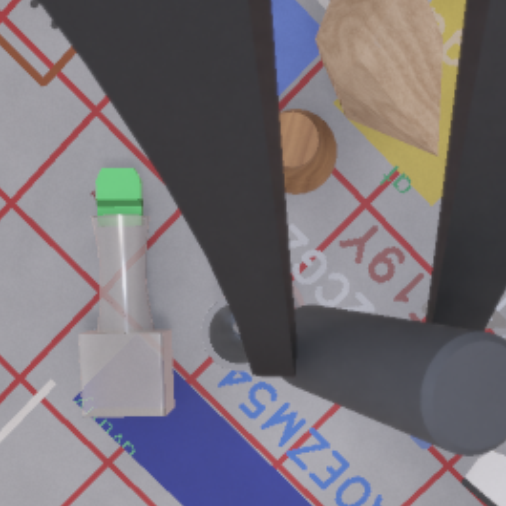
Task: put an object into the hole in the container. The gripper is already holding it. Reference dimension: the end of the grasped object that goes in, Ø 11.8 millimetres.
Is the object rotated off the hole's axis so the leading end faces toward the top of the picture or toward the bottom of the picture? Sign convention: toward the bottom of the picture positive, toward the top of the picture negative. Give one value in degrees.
-1

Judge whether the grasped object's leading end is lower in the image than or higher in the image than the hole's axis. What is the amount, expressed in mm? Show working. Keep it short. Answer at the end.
Leading end at [238, 326], hole at [239, 333]
Gap along the axis ≈ 6.5 mm
Pushed straight in, it lands at [241, 324]
Its miss has a component of 9.0 px toward the top of the picture
Scale that way ≈ 4.4 px/mm
Offset = 9.0 / 4.4 = 2.0 mm
=> 2.0 mm higher

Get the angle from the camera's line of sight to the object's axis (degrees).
18

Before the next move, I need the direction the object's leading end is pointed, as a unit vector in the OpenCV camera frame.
[-0.37, -0.15, 0.92]

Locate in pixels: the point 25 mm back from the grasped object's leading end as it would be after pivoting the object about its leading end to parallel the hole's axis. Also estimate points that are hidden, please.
[223, 336]
